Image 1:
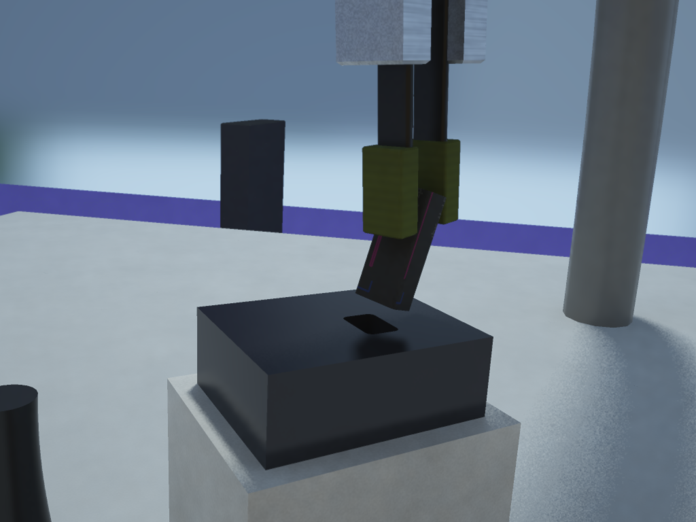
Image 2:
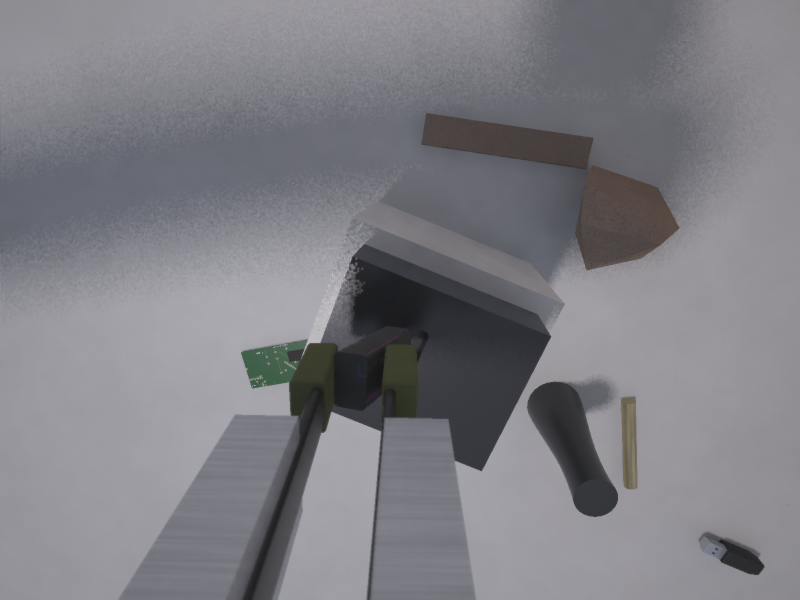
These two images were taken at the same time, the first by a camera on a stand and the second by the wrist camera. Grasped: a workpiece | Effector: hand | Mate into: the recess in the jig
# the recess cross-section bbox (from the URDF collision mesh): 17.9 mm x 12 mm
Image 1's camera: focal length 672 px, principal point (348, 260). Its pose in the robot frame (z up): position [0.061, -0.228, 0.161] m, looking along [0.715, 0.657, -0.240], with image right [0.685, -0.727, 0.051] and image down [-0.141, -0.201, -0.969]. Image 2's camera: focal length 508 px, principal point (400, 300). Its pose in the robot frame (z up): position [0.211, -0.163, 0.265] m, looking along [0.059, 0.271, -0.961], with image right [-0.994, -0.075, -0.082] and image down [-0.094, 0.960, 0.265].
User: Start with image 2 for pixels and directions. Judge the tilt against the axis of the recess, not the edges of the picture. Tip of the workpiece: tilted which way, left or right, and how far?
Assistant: 17° to the right
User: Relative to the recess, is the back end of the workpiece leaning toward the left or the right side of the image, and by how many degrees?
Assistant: Toward the left side, 17 degrees
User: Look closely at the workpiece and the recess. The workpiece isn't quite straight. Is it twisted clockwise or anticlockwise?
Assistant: anticlockwise
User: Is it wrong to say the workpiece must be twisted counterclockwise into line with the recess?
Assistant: Yes
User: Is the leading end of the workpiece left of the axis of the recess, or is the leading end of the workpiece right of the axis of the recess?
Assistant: Left
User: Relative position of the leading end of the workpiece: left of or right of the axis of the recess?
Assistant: Left
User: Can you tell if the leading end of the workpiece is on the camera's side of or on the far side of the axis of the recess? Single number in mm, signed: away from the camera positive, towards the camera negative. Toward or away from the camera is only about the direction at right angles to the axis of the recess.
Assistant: -1
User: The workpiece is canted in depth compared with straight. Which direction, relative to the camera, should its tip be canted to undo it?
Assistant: Toward the camera
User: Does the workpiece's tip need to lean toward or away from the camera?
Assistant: It needs to lean toward the camera.
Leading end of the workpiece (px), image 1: (382, 301)
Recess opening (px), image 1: (370, 323)
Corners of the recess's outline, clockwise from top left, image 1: (340, 317), (371, 313), (401, 330), (368, 335)
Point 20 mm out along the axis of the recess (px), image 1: (374, 263)
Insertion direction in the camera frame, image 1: [-0.05, 0.97, 0.24]
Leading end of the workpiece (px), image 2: (396, 350)
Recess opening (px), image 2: (406, 348)
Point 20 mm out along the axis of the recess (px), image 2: (401, 370)
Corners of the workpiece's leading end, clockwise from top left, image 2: (383, 325), (411, 329), (409, 374), (382, 370)
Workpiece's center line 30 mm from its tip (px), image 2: (361, 373)
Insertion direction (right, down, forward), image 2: [0.08, -0.26, 0.96]
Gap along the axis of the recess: 7 mm
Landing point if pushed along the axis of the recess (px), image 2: (398, 342)
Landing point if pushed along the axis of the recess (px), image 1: (380, 323)
